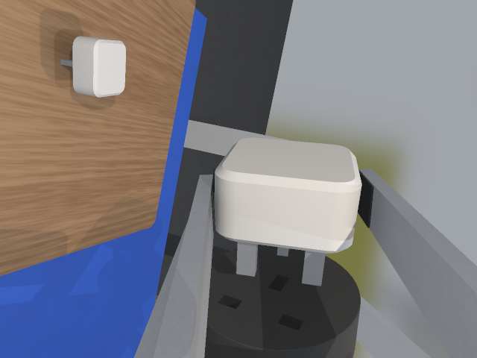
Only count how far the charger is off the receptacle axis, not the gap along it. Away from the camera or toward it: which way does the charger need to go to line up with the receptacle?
toward
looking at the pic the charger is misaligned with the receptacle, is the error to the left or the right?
to the right
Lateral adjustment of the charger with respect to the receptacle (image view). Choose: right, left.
Left
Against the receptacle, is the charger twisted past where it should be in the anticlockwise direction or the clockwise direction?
anticlockwise
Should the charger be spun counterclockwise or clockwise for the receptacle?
Clockwise
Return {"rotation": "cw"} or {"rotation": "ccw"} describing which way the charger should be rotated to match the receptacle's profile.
{"rotation": "cw"}
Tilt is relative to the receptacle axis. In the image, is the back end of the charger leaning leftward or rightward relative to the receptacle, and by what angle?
Rightward, 3°
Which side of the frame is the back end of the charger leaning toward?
Right
